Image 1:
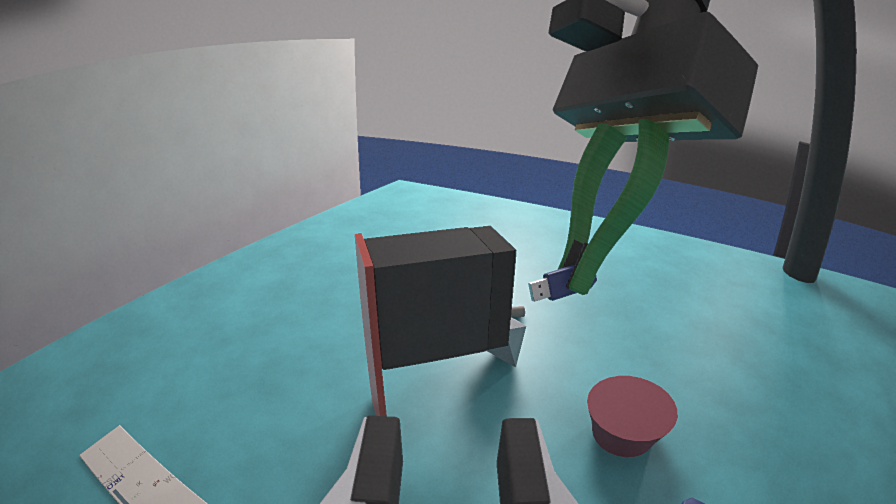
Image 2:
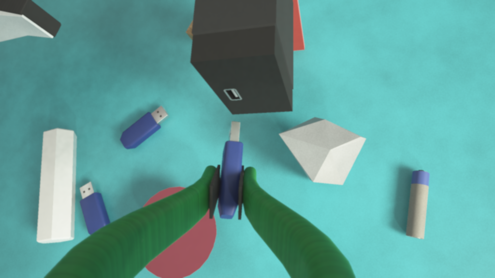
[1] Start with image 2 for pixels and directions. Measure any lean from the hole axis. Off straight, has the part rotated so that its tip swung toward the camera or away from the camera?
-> Away from the camera
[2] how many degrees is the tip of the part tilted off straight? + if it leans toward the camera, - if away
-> -7°
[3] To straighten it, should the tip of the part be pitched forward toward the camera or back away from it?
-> The tip should be pitched forward toward the camera.
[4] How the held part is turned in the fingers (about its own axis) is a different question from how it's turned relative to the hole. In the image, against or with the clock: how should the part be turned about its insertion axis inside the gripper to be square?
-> against the clock
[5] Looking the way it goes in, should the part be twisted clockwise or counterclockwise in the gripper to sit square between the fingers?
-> It should be twisted counterclockwise in the gripper.
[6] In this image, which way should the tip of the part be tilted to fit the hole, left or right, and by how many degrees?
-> Left, 2 degrees
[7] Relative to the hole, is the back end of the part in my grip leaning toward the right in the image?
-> No
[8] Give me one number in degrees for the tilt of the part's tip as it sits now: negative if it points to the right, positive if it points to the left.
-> -2°
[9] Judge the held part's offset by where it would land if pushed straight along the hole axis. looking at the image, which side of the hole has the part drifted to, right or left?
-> right
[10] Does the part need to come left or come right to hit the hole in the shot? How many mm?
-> Left, 1.9 mm
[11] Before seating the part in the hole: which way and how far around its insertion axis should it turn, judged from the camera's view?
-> counterclockwise 23°
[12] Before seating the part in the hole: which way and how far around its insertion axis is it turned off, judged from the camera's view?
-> clockwise 23°
